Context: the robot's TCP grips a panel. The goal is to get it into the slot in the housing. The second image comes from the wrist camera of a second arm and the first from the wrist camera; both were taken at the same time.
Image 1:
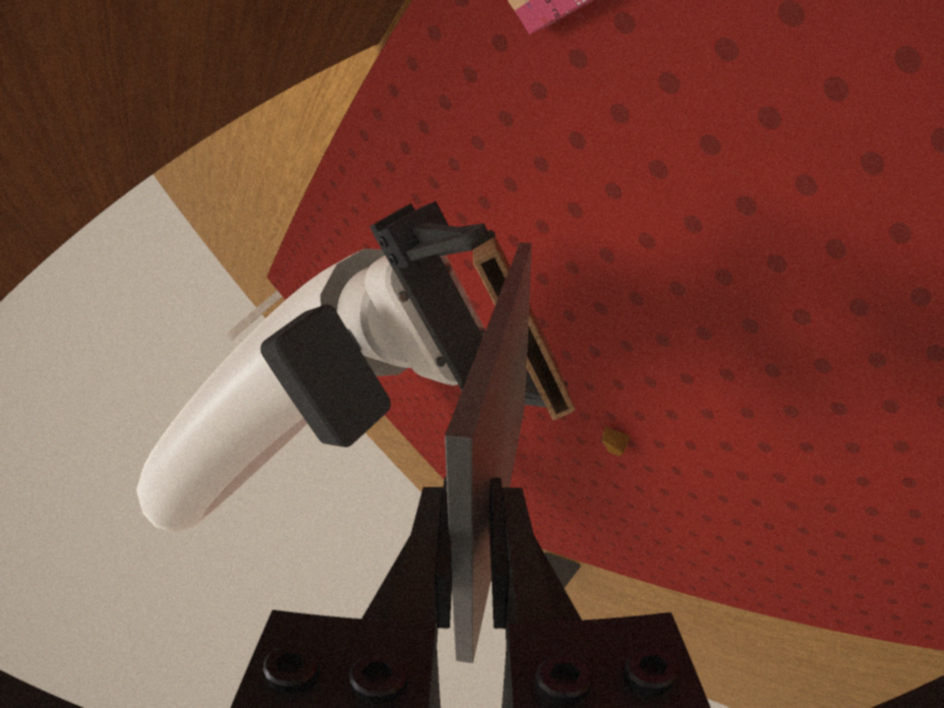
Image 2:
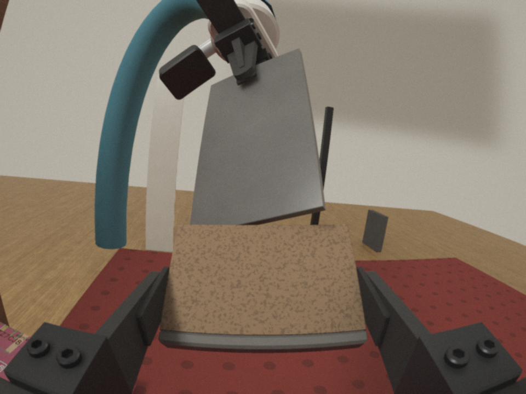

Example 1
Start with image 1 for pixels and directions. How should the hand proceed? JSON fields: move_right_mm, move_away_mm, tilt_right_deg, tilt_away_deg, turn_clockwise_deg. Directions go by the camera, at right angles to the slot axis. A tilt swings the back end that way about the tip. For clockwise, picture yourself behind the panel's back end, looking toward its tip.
{"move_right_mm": 0.7, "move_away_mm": 4.4, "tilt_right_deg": 12, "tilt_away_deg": -2, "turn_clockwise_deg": -27}
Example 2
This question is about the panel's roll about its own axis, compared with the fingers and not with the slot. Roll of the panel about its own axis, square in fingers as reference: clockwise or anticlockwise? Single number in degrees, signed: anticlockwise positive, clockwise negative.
0
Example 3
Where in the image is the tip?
[522, 331]
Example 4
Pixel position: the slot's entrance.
[527, 340]
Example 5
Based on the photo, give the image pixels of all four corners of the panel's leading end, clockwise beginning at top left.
[519, 242], [531, 242], [524, 408], [513, 407]
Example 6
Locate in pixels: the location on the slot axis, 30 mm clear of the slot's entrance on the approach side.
[539, 382]
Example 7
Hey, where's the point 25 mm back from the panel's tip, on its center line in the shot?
[513, 371]
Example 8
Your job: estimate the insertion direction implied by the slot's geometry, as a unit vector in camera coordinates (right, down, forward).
[0.00, -0.38, 0.93]
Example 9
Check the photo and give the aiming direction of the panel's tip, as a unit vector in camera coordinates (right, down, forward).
[0.18, -0.45, 0.87]
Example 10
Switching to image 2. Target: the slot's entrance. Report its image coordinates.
[263, 231]
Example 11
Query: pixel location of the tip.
[250, 224]
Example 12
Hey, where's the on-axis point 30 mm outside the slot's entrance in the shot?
[263, 171]
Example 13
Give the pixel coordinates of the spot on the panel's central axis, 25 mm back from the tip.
[251, 167]
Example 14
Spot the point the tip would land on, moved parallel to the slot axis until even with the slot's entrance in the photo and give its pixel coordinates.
[250, 231]
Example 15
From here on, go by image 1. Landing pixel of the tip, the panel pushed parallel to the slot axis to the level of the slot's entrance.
[521, 328]
